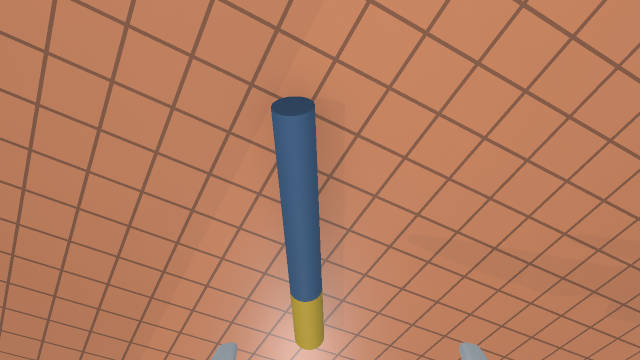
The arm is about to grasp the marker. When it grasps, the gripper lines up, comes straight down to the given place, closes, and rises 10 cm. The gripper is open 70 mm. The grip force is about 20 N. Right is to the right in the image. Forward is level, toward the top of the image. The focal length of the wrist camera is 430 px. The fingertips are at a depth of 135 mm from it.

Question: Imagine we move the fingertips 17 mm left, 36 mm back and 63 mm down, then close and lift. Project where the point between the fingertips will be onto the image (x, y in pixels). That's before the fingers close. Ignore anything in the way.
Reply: (303, 271)

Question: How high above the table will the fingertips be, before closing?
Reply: 8 mm

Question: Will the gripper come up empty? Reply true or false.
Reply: false

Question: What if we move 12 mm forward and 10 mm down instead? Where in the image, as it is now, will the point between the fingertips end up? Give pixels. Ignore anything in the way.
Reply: (348, 295)

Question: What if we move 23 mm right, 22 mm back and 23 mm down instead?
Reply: (402, 324)

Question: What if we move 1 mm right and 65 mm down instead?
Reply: (343, 211)
